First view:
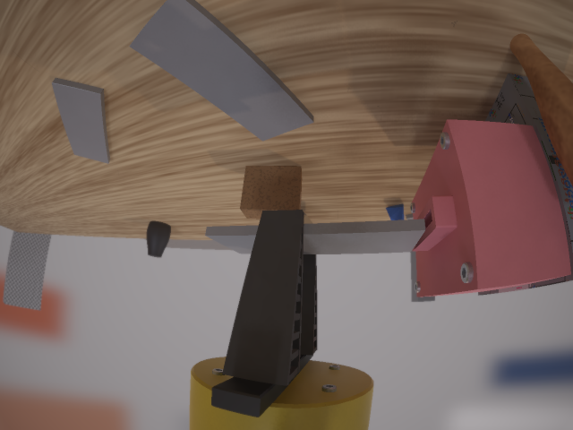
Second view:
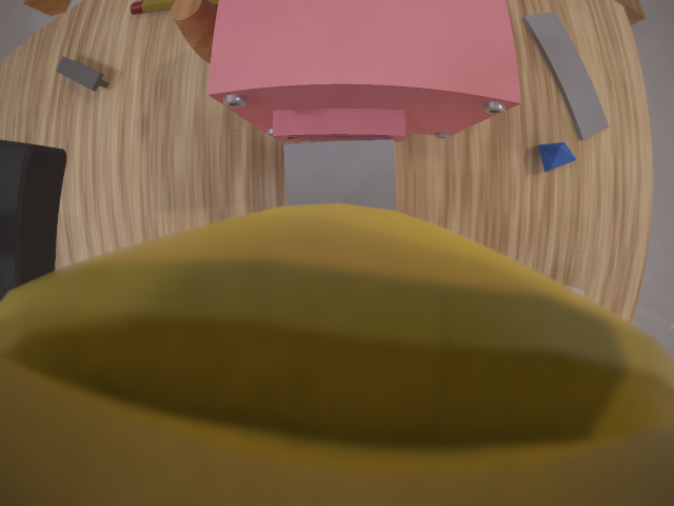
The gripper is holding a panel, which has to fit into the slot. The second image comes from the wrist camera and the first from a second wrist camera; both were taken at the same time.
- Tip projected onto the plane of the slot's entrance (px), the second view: (338, 135)
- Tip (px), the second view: (338, 141)
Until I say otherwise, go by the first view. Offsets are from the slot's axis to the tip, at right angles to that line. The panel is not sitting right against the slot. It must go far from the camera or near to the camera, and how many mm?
Far from the camera, by 1.2 mm.
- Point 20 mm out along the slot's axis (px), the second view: (339, 200)
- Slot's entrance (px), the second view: (339, 137)
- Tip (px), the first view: (417, 237)
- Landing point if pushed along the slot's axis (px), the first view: (421, 237)
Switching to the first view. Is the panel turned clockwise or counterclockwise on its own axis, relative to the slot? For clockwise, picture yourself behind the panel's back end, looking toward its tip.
Counterclockwise
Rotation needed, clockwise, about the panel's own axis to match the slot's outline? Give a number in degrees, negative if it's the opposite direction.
2
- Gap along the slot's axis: 2.1 mm
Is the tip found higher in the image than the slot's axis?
No
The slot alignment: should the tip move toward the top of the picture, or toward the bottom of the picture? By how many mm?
3.9 mm up
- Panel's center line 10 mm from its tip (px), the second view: (339, 174)
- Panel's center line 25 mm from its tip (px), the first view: (357, 240)
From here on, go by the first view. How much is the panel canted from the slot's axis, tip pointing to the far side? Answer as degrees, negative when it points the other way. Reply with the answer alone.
-2
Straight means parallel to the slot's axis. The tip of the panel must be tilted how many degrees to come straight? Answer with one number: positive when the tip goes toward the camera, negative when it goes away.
-2°
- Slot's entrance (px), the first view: (421, 228)
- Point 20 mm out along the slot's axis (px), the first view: (374, 229)
